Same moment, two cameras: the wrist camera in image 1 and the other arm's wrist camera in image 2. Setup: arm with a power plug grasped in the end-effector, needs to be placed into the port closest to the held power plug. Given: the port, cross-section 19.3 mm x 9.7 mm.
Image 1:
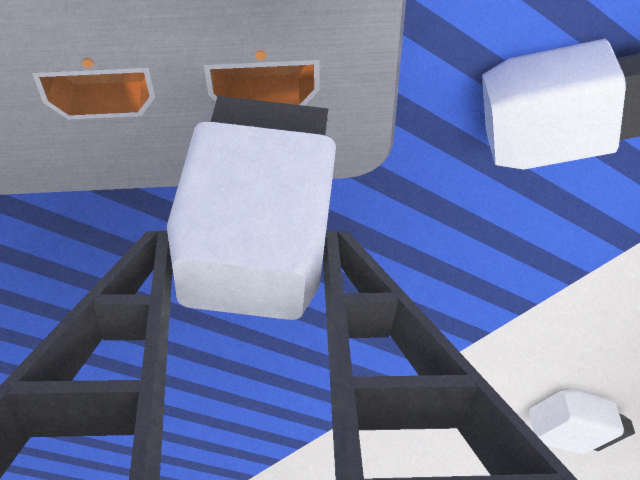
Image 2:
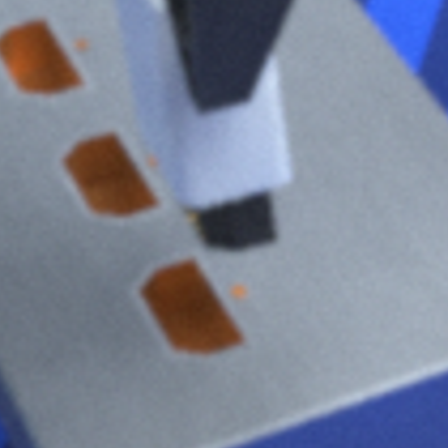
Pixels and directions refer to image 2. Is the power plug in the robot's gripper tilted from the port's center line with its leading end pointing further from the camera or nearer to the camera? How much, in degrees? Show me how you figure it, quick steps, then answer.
If it were straight, the power plug would be seen about 49° from end-on
It's seen about 58° from end-on
Its tail end leans 58 - 49 = 9° further from the camera, so its leading end points nearer to the camera
=> Nearer, 9°
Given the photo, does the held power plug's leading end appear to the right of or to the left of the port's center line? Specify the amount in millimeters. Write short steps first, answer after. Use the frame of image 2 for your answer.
Leading end at [223, 216], port at [187, 309]
Gap along the axis ≈ 16.1 mm
Pushed straight in, it lands at [233, 303]
Its miss has a component of 46.4 px to the right
Scale that way ≈ 7.24 px/mm
Offset = 46.4 / 7.24 = 6.4 mm
=> Right, 6.4 mm
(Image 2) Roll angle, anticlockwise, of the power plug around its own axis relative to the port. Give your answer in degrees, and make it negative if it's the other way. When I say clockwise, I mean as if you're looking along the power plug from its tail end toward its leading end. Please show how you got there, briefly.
Across its leading end, its midline runs from [191, 224] to [256, 207]
Matched to the port, that would run from [192, 226] to [255, 206]
So it's rolled about 4° clockwise
=> -4
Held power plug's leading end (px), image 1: [272, 120]
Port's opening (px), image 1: [263, 87]
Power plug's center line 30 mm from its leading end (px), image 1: [245, 259]
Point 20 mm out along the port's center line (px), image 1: [264, 163]
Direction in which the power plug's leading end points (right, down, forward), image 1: [0.10, -0.78, 0.62]
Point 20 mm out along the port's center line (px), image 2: [172, 199]
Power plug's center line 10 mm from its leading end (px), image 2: [213, 151]
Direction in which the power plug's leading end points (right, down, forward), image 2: [0.04, 0.74, 0.67]
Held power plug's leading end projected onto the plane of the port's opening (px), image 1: [271, 60]
